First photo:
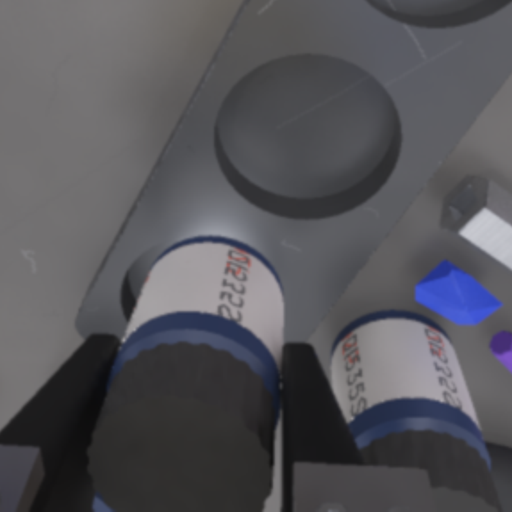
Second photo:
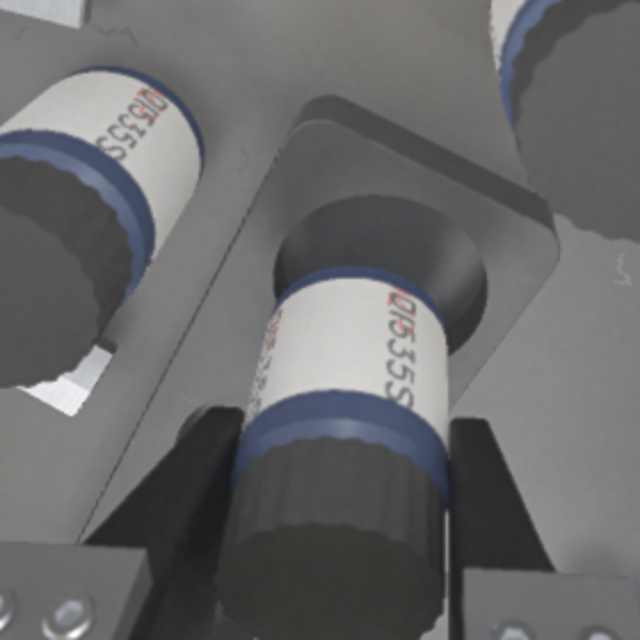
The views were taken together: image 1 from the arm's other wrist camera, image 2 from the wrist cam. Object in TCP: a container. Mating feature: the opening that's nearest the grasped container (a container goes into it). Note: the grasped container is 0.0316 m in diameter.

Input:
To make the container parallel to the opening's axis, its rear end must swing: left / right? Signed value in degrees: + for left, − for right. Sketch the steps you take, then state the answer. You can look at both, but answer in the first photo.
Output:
Leading end at [215, 290]
30 mm back along its center line: [195, 389]
If it were straight, that would be at [199, 401]
The difference has a component of 6.0 px left
At about 5.4 px/mm, that's 6.0 / 5.4 = 1.1 mm
Its rear end leans asin(1.1 / 30) = 2° that way, so its leading end points right
Final answer: -2
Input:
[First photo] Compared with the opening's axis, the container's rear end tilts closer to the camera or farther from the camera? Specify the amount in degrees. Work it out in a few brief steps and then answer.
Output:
If it were straight, the container would be seen about 41° from end-on
It's seen about 36° from end-on
Its rear end leans 41 - 36 = 5° closer to the camera, so its leading end points farther from the camera
Final answer: 5° closer
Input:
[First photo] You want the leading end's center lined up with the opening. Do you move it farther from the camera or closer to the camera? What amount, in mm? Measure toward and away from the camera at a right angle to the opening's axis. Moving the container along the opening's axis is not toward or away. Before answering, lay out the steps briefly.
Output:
The first photo: leading end at [215, 290], opening at [201, 304]
The second photo: leading end at [358, 326], opening at [379, 289]
Let g be the gap along the axis, d the offset away from the first photo's camera, and s the offset to the right in the first photo
s ≈ 2.8 mm
In the first photo it looks -3.4 mm out along the axis: 0.68 g + 0.74 d - 0.01 s = -3.4
In the second photo it looks 7.0 mm out along the axis: 0.6 g - 0.8 d - 0.02 s = 7.0
Solving: g = 2.6 mm, d = -6.9 mm
Final answer: 6.9 mm farther
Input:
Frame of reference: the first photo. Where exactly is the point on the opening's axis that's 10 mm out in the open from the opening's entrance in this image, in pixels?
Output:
[195, 336]
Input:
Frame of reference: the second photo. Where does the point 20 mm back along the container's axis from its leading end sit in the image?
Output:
[348, 418]
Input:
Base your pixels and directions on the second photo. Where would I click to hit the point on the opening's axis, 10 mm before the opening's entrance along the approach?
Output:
[374, 325]
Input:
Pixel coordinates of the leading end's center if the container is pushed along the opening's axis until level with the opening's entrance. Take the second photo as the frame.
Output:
[359, 317]
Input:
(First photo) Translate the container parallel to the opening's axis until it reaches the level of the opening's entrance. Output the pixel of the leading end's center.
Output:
[216, 283]
